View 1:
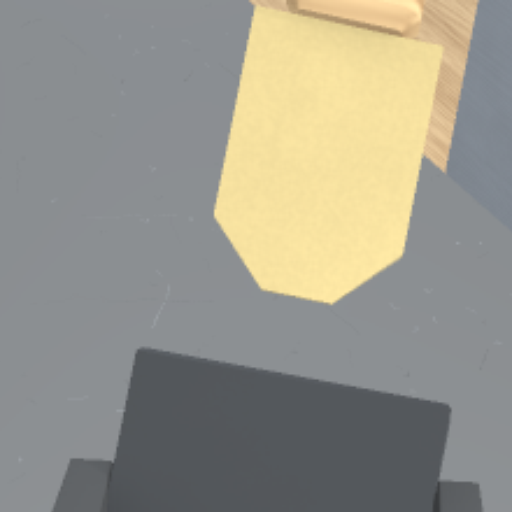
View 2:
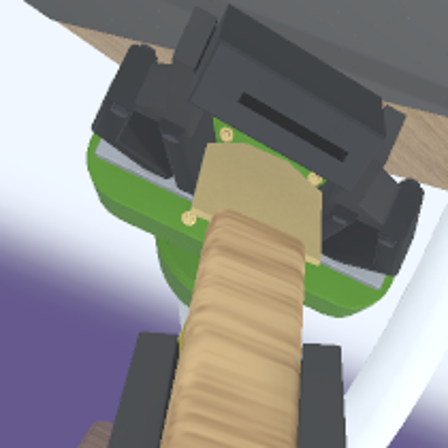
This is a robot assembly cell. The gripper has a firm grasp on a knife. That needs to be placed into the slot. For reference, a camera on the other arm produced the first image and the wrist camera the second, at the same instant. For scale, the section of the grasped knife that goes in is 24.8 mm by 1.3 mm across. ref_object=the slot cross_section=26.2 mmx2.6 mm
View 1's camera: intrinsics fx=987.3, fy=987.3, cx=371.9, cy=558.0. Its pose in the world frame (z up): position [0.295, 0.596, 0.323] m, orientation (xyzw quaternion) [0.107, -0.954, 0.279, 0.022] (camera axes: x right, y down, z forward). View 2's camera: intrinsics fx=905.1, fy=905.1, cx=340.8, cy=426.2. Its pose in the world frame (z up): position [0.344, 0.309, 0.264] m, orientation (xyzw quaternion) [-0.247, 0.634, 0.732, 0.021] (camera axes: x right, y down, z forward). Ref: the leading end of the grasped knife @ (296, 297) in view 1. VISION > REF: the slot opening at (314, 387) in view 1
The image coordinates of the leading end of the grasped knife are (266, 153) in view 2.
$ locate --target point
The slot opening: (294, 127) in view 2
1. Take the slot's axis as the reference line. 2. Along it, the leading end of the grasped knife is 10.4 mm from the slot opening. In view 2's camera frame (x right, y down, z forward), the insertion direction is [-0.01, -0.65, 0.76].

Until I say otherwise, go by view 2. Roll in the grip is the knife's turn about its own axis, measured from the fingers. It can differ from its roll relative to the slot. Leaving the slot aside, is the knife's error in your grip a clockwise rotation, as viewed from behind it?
Yes

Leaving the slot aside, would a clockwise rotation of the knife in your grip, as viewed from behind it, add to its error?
Yes

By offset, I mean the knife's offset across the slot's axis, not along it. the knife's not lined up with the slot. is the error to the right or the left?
to the left

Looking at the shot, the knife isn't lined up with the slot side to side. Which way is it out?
Left

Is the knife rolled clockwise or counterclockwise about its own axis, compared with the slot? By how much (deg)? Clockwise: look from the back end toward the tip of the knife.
counterclockwise, 6°

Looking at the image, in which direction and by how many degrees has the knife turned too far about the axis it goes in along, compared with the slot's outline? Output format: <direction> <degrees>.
counterclockwise 6

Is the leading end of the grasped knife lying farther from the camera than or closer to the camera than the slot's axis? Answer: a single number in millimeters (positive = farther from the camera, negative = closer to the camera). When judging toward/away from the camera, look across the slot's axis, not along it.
+2.0

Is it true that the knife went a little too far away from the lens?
Yes

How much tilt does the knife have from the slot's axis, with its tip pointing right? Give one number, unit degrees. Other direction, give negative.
0

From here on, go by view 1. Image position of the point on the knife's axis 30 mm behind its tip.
(341, 69)

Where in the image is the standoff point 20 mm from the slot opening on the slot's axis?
(343, 240)

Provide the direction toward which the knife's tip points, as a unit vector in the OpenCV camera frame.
[-0.19, 0.98, 0.00]

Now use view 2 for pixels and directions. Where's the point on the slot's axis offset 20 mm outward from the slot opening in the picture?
(291, 167)

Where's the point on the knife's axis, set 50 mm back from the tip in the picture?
(251, 280)

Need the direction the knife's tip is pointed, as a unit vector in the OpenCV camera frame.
[-0.01, -0.65, 0.76]

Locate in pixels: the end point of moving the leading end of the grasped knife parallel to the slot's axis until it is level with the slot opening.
(269, 133)

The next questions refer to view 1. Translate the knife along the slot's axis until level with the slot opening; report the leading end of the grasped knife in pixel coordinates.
(280, 376)
